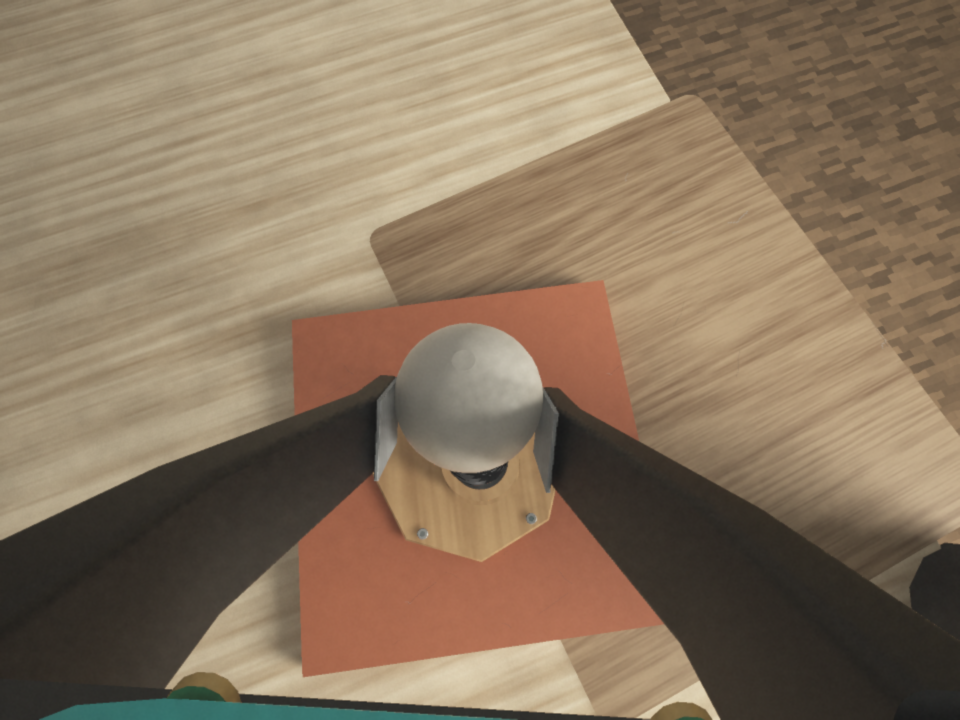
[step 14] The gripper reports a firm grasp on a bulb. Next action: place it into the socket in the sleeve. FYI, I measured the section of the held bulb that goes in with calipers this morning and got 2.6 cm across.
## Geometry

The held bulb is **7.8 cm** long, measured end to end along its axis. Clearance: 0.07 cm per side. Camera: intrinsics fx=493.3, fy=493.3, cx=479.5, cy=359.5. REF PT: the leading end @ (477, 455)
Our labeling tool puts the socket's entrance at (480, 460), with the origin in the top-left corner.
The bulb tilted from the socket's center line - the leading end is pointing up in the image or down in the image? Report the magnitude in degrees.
14° down

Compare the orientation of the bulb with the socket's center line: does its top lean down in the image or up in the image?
up

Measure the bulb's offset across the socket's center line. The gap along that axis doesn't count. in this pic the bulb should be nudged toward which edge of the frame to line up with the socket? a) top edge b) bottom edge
a

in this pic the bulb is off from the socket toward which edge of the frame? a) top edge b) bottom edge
b

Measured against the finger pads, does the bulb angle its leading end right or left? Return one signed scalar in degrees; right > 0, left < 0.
5

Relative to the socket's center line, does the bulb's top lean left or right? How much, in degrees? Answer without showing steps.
2° left

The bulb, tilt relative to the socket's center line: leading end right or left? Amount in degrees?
2° right
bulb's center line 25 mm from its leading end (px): (474, 432)
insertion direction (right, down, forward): [0.01, 0.28, 0.96]
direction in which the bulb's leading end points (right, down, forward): [0.04, 0.50, 0.86]
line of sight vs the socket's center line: 5°

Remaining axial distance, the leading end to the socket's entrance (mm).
Can't tell exactly from nearly end-on: about 23 to 48 mm. A side view would help.
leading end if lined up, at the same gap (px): (479, 453)
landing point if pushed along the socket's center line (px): (478, 462)
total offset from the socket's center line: 1.2 mm
